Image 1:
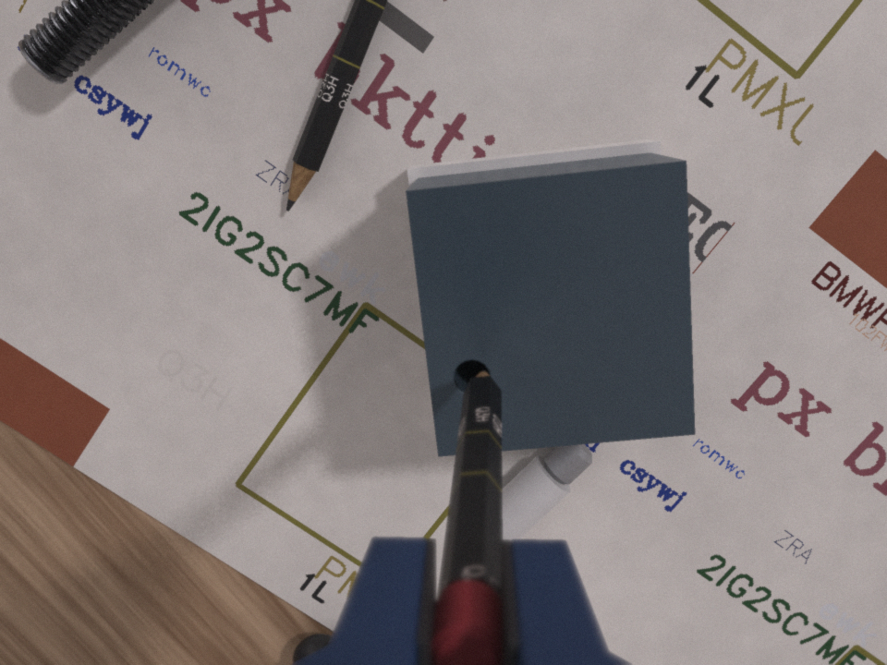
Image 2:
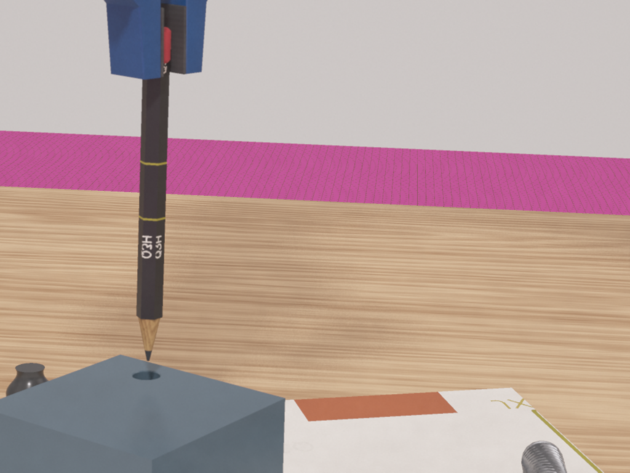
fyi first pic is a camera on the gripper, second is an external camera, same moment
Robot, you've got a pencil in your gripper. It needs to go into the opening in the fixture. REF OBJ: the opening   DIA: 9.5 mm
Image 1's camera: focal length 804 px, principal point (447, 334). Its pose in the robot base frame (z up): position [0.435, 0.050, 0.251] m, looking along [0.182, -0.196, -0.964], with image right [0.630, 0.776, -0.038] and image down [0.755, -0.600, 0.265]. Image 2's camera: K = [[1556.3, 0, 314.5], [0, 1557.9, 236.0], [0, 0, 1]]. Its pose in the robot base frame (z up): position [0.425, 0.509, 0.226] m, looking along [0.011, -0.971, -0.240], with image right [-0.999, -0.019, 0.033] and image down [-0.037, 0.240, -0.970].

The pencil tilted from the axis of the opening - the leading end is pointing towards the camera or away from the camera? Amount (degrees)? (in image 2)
1 degree towards
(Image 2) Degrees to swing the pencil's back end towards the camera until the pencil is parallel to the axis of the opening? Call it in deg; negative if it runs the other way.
1
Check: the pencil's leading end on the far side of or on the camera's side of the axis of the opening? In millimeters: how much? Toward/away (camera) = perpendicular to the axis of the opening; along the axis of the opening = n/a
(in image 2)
4.9 mm to the camera's side
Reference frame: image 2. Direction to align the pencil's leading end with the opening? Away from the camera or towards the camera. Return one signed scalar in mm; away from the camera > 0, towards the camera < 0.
4.9
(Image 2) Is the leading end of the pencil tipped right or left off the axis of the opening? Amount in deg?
1 degree left
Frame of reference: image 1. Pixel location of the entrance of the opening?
(471, 377)
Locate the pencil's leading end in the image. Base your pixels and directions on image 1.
(483, 371)
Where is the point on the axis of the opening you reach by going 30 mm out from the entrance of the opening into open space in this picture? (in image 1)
(470, 419)
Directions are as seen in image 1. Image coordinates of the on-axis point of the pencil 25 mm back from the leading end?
(481, 406)
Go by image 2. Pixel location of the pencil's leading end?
(148, 360)
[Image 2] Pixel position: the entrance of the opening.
(146, 375)
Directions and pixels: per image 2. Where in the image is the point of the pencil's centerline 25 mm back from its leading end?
(150, 288)
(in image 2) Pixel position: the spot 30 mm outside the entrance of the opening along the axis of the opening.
(147, 290)
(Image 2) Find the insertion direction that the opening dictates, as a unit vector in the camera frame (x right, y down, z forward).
[-0.03, 0.97, 0.24]
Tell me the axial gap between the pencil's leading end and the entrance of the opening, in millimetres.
6.8
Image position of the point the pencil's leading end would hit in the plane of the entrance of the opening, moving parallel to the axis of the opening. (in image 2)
(147, 379)
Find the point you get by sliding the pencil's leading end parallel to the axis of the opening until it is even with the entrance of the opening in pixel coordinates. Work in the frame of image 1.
(483, 363)
